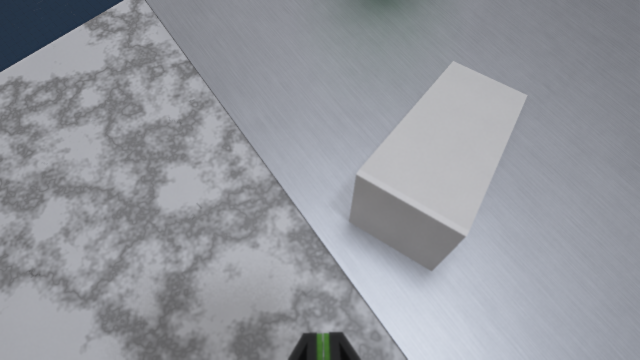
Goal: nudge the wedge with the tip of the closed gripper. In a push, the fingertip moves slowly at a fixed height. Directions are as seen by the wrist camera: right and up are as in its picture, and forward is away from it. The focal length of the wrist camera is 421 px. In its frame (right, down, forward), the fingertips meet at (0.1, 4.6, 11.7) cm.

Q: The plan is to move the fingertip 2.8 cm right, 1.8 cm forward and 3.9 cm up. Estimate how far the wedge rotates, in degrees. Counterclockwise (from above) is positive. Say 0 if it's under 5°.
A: 0
